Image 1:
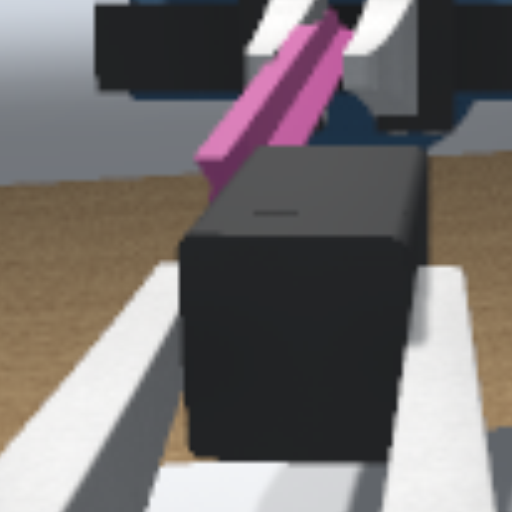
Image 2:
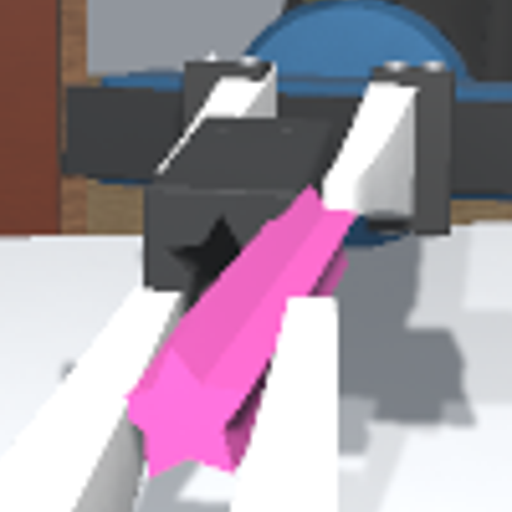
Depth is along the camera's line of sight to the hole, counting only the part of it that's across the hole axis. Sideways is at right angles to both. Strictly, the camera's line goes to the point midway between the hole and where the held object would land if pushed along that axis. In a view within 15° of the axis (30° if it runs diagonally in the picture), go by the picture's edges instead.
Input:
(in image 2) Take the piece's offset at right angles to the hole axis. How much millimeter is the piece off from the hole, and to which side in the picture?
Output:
8.9 mm to the right
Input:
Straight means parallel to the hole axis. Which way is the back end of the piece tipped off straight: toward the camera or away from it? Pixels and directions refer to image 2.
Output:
The back end is tipped toward the camera.
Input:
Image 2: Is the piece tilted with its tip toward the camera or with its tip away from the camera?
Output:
It's tilted 4° with its tip away from the camera.
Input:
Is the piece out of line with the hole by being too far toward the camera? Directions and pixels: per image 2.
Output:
Yes
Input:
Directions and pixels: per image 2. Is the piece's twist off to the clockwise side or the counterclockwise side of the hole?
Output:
counterclockwise
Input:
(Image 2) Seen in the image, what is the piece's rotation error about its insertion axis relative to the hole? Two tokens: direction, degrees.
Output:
anticlockwise 8
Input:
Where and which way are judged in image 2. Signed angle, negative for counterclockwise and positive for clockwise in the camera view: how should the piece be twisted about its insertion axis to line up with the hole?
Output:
8°
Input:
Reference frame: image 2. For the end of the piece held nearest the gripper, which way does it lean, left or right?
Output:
left
